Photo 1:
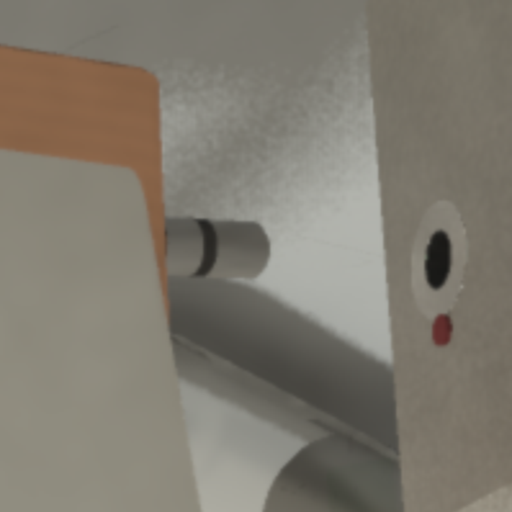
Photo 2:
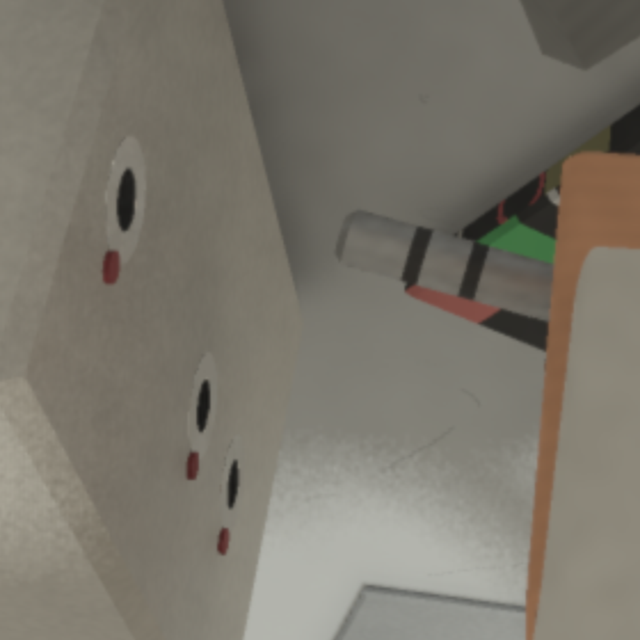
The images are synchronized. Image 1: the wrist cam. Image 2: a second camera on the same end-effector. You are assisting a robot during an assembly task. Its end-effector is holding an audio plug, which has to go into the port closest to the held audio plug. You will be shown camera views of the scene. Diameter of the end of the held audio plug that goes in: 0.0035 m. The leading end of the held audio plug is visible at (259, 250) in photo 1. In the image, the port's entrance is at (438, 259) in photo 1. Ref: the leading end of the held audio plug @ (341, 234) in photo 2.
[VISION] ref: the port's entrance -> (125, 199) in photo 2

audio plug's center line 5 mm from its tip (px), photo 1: (190, 247)
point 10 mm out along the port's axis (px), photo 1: (293, 242)
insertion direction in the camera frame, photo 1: [0.96, 0.14, 0.26]
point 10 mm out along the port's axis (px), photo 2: (297, 209)
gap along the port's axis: 12.6 mm
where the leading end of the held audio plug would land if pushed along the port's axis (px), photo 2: (124, 222)
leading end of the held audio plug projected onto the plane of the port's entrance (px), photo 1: (445, 272)

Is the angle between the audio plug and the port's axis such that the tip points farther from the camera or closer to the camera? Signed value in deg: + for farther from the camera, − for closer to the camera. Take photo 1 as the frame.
13

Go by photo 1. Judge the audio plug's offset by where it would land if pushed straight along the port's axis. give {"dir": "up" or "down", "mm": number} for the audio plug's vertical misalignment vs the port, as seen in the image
{"dir": "down", "mm": 0.7}

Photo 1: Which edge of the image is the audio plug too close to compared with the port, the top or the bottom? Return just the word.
bottom

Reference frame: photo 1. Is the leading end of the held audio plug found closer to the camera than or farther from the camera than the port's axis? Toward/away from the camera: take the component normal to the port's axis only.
closer

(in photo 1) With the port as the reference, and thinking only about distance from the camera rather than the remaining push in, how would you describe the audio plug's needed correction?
Further from the camera

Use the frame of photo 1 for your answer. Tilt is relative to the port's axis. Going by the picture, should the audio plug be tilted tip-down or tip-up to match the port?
tip-down
